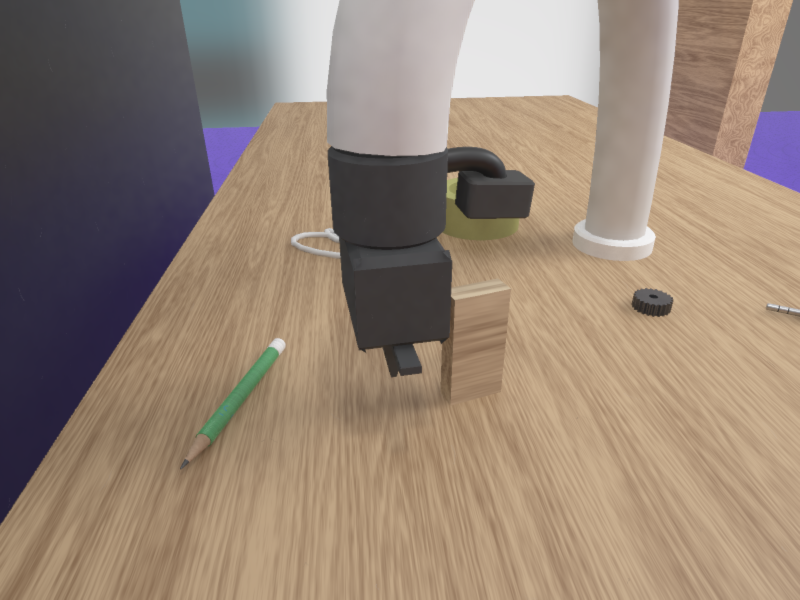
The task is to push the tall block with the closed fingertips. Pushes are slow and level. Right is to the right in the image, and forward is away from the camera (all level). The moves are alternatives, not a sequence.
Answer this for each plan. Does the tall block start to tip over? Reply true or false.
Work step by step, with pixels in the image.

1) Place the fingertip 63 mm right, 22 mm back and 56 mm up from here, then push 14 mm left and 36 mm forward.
Center of mass: (473, 343)
Path: (490, 321) to (462, 294)
The push is 83 mm up, and the edge of the base is 10 mm past the center of mass.
Tipping takes table friction over about 0.1, and most tables have more.
Answer: true

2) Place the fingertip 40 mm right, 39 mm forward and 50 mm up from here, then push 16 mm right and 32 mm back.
Center of mass: (473, 343)
Path: (446, 284) to (473, 305)
The push is 77 mm up, and the edge of the base is 9 mm past the center of mass.
Tipping takes table friction over about 0.1, and most tables have more.
Answer: true
